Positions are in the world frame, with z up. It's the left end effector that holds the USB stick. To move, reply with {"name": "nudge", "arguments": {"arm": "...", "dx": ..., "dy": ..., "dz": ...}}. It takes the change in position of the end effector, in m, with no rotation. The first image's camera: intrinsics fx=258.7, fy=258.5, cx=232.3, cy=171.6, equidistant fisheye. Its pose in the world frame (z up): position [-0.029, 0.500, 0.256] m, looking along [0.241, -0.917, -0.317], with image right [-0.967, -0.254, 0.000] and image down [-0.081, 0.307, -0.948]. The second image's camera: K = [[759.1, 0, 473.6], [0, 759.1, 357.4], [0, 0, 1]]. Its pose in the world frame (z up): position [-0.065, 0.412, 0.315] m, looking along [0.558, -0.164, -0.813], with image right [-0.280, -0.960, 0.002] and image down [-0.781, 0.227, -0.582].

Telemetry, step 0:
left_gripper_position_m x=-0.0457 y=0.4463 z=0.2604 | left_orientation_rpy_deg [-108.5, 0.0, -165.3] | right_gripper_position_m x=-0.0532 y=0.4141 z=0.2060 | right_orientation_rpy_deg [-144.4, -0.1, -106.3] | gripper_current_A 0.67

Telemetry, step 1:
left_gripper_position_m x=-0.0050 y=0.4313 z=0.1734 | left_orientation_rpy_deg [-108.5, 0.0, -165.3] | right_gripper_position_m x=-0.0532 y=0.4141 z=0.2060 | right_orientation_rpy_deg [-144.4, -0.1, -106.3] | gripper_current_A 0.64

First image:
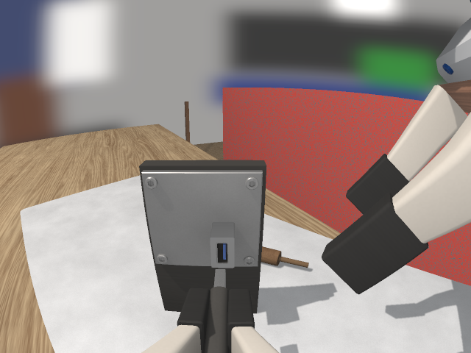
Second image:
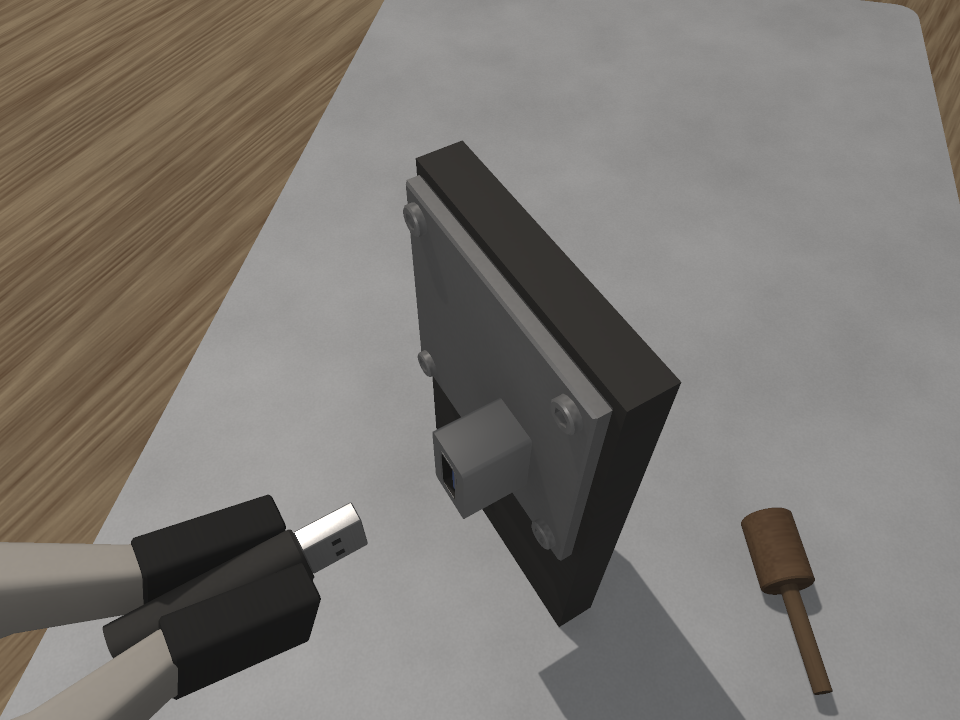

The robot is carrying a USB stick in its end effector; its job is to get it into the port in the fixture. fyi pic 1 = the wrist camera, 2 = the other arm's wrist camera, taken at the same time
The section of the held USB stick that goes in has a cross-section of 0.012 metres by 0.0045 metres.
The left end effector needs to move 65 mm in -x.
{"name": "nudge", "arguments": {"arm": "left", "dx": -0.0650, "dy": 0.0000, "dz": 0.0000}}
